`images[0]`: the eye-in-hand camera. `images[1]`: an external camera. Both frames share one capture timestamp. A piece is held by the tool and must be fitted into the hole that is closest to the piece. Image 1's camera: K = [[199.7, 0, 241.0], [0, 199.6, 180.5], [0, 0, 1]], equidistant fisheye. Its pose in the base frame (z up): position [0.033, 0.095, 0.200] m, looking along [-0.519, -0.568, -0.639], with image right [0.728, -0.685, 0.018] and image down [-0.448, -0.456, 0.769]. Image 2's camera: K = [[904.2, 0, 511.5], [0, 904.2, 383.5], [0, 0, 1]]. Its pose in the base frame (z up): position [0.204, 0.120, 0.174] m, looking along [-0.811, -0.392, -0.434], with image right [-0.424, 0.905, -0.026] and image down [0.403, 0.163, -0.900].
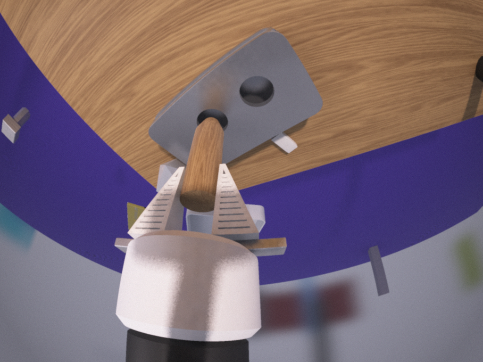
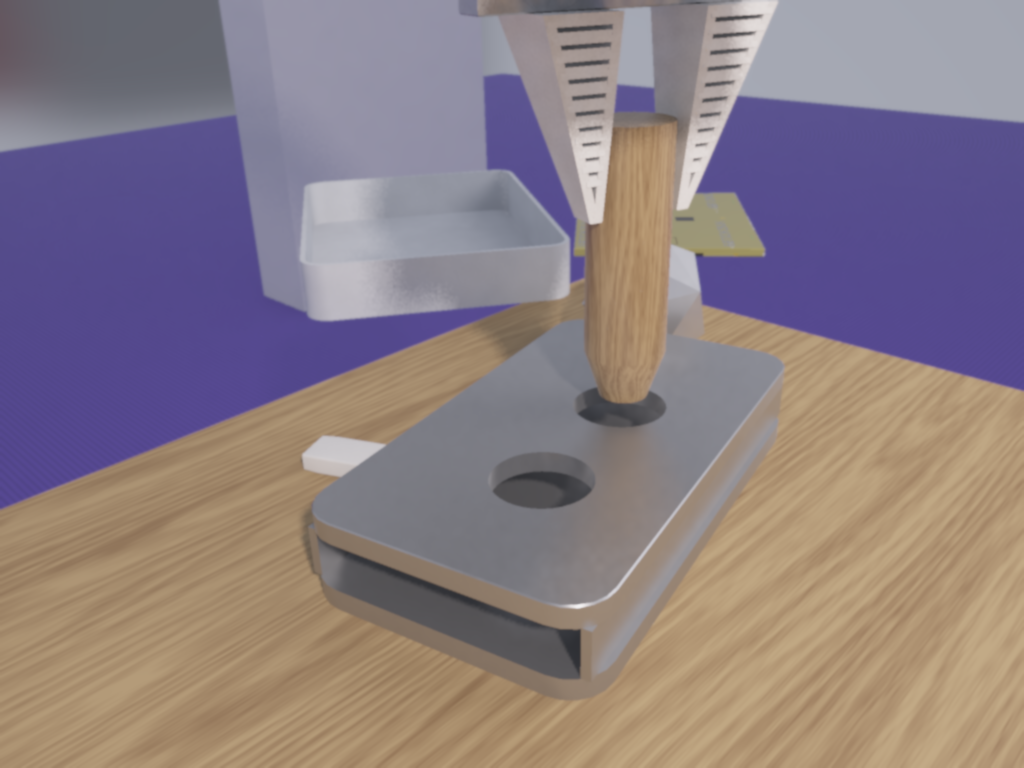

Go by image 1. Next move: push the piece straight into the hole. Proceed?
Yes. It's lined up and straight, so push it straight in.

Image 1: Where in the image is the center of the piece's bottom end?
(211, 124)

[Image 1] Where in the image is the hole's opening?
(212, 122)

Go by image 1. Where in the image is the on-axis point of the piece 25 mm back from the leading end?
(208, 139)

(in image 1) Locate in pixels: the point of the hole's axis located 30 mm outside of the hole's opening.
(209, 140)

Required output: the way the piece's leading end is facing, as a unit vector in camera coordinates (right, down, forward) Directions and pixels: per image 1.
[-0.02, -0.77, 0.64]

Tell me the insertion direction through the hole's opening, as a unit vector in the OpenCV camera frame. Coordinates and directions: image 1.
[-0.02, -0.77, 0.64]

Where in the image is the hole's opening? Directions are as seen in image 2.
(619, 405)

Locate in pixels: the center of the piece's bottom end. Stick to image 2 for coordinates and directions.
(623, 392)

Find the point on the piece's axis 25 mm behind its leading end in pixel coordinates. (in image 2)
(625, 324)

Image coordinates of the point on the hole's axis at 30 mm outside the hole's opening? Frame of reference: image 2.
(621, 324)

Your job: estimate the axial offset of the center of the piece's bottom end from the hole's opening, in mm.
5.5

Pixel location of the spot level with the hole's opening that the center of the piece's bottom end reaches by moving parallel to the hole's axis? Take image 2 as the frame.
(622, 406)

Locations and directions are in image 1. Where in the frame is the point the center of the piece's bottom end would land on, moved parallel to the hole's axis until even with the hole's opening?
(211, 121)
